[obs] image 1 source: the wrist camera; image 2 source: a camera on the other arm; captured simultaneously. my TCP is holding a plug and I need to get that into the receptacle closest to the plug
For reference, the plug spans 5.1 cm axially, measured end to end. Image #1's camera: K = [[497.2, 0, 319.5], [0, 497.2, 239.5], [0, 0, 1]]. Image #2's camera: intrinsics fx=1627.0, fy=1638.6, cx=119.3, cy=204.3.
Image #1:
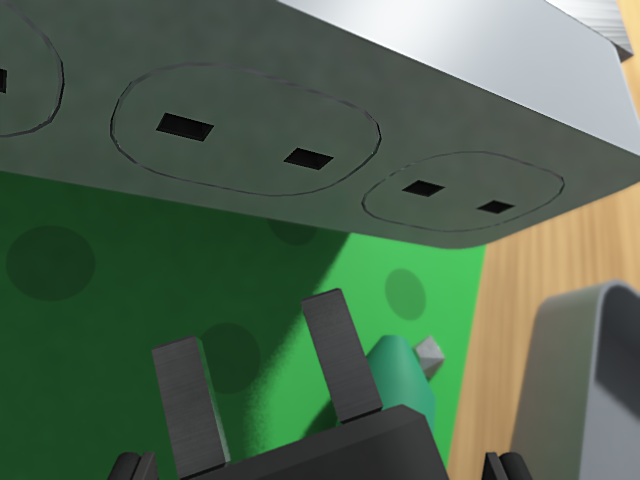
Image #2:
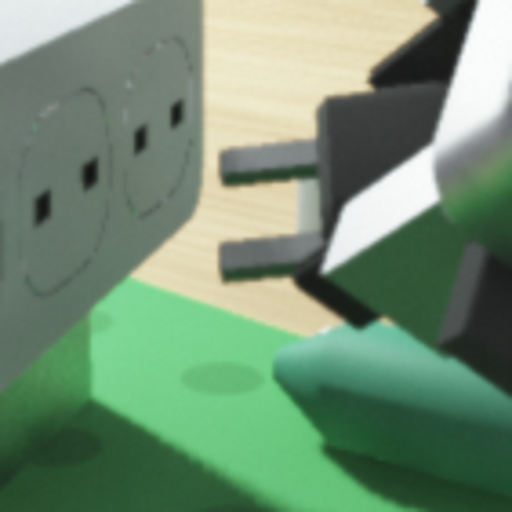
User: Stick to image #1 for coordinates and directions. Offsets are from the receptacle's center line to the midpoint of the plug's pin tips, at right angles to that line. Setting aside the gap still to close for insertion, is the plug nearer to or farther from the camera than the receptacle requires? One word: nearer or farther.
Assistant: farther

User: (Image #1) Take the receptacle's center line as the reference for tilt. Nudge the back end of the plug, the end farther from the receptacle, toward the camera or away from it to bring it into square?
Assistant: Away from it

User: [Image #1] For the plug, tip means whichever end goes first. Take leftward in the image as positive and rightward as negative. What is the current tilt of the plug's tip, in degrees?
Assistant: 15°

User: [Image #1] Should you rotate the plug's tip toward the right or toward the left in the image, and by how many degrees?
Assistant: Toward the right, 15°
